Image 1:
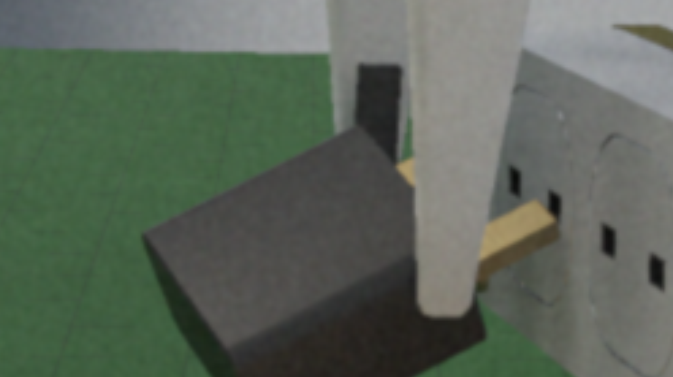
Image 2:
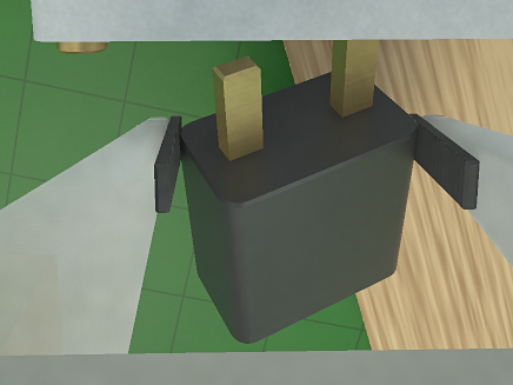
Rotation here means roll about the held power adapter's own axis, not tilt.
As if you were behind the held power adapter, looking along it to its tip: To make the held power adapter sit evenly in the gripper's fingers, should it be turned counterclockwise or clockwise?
Counterclockwise
